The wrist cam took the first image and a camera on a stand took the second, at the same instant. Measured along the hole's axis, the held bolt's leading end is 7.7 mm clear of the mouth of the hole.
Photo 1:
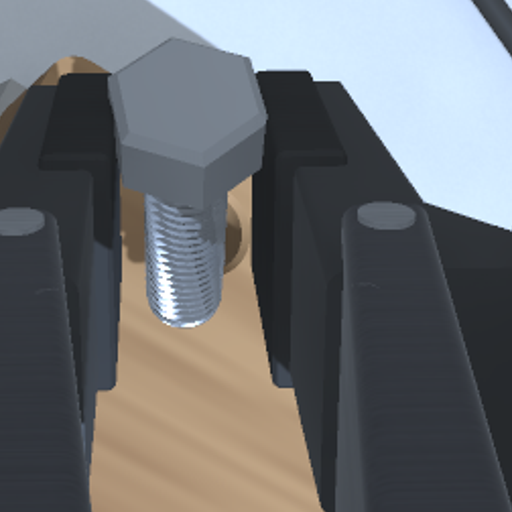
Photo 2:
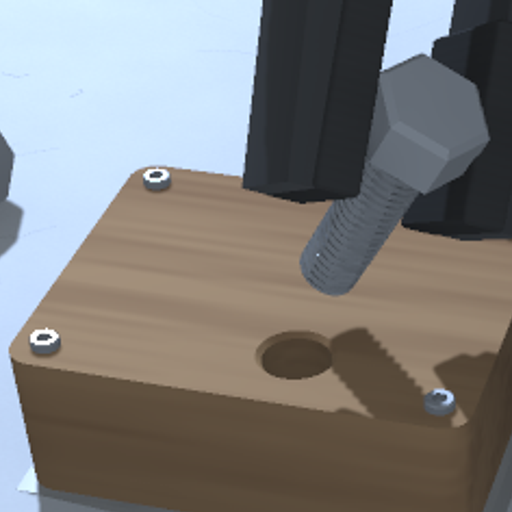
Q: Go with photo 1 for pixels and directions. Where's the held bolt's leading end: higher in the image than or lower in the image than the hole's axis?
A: Lower

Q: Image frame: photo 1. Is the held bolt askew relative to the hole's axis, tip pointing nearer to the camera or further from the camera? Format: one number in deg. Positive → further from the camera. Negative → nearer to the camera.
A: +13

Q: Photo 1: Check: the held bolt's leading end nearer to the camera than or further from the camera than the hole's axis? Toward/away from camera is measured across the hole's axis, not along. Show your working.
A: Photo 1: tip at (184, 296), hole at (208, 230)
Photo 2: tip at (327, 270), hole at (296, 354)
Let g be the gap along the axis, d the offset away from photo 1's camera, and s the offset downward in photo 1
s ≈ 7.4 mm
In photo 1 it looks -6.1 mm out along the axis: 0.44 g + 0.9 d - 0.04 s = -6.1
In photo 2 it looks 12.7 mm out along the axis: 0.82 g - 0.25 d + 0.52 s = 12.7
Solving: g = 7.7 mm, d = -10.2 mm
Answer: Nearer

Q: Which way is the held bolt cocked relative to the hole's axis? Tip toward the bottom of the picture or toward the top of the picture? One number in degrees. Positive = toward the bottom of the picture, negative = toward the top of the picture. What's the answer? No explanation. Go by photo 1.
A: +30
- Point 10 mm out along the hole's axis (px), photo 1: (239, 218)
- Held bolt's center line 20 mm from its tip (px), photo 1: (185, 210)
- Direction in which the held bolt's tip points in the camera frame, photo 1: [0.00, 0.62, 0.79]
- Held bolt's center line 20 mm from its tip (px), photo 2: (376, 195)
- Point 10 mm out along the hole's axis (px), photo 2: (292, 300)
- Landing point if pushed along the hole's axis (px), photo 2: (329, 311)
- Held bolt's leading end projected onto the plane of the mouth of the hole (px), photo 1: (162, 302)
